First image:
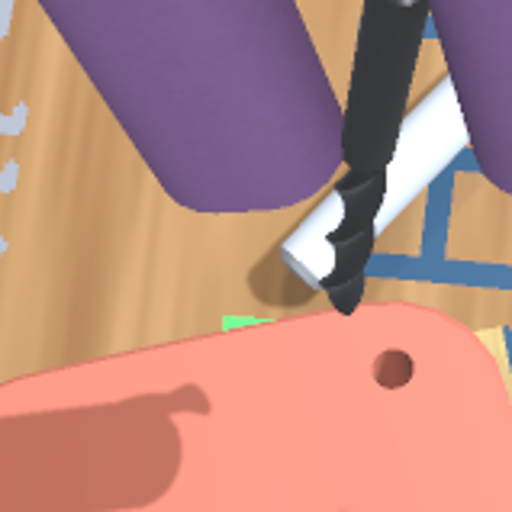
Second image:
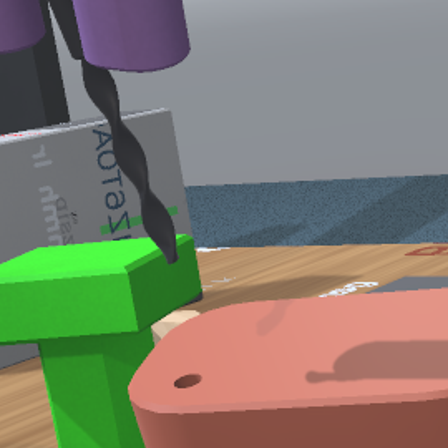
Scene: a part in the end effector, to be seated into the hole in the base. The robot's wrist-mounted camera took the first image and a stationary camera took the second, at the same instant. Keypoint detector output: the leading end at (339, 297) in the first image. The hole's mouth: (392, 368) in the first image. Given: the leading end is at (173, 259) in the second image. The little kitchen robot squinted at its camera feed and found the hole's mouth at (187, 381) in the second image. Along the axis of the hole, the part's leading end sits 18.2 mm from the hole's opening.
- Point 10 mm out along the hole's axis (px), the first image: (384, 328)
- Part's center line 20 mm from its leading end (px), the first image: (357, 197)
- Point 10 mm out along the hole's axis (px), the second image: (168, 316)
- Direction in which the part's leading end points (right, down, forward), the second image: [0.30, 0.87, 0.39]
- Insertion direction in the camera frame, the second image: [0.17, 0.85, 0.49]
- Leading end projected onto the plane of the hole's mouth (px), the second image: (208, 380)
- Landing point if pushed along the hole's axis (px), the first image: (359, 373)
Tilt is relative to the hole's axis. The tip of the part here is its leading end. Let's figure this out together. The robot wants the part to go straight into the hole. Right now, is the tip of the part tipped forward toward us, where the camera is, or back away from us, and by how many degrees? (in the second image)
Forward toward us, 8 degrees.
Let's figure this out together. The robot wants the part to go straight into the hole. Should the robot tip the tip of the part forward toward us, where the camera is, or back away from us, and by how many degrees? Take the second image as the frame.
Back away from us, 8 degrees.
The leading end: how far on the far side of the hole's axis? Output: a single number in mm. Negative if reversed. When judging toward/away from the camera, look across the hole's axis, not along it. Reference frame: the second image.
-1.6
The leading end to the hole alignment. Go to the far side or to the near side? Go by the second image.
Far side
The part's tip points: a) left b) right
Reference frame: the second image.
b
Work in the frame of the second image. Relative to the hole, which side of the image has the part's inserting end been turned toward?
Right
